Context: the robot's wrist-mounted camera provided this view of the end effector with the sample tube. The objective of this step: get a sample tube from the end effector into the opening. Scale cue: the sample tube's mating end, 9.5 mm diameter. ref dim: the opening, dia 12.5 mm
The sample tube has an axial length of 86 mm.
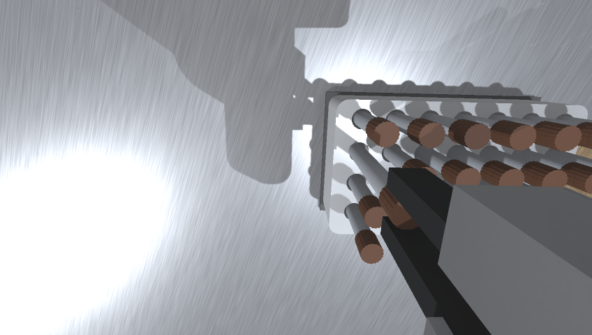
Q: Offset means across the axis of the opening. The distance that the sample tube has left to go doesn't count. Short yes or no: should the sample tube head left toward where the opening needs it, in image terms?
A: No
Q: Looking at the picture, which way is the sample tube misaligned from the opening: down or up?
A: Up
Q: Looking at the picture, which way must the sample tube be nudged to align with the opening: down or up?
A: Down
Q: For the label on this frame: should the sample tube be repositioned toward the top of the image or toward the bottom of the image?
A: Bottom
